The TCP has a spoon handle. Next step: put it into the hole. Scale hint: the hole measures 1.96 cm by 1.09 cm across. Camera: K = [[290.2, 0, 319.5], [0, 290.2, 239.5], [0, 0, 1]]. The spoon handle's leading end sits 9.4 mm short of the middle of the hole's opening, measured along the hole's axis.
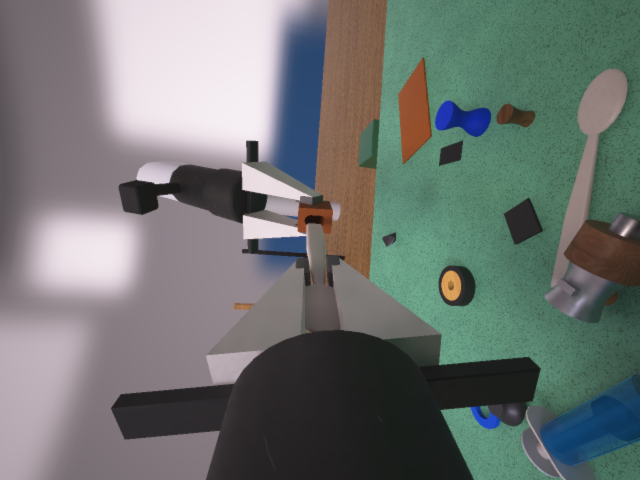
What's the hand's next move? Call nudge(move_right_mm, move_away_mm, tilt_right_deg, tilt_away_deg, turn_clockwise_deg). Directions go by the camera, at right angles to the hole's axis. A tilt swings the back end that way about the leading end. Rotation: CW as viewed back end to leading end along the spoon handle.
nudge(1.2, -1.3, 0, 0, 0)

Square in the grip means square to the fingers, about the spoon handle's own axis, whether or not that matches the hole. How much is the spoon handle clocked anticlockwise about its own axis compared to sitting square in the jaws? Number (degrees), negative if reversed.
-8.3
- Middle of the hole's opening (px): (315, 221)
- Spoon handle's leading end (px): (314, 225)
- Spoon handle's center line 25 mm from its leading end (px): (314, 234)
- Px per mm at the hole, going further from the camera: 1.0
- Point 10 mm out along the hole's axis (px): (315, 224)
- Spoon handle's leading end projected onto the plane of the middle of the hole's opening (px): (313, 222)
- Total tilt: 0.2°
